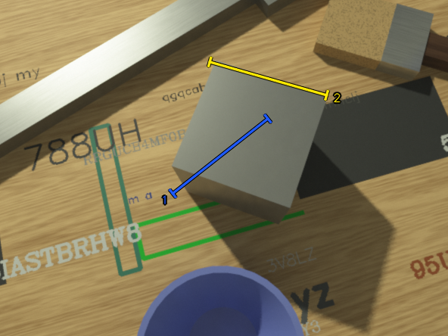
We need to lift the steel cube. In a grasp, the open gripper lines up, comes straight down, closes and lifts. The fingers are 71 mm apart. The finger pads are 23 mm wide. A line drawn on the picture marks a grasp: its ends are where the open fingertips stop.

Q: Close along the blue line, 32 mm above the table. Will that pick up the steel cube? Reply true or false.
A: false
